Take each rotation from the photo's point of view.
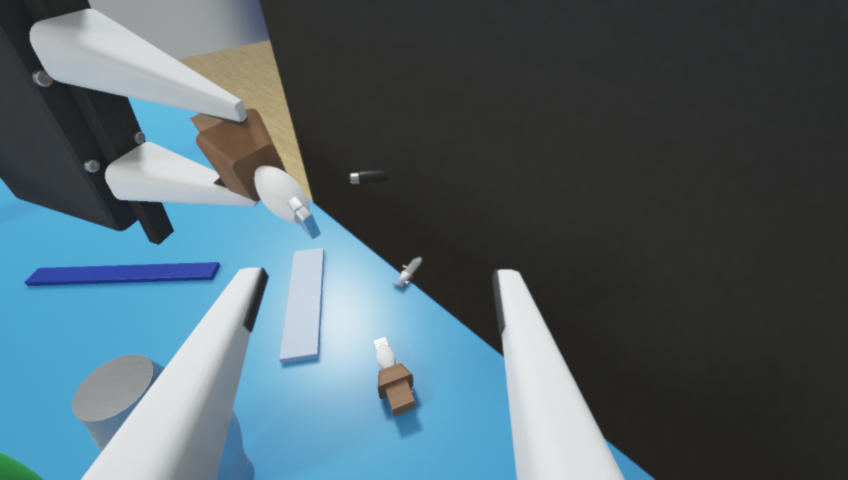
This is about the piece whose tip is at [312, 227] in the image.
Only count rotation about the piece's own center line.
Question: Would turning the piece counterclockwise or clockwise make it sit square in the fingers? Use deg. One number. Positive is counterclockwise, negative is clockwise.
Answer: -16

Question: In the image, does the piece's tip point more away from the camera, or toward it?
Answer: toward
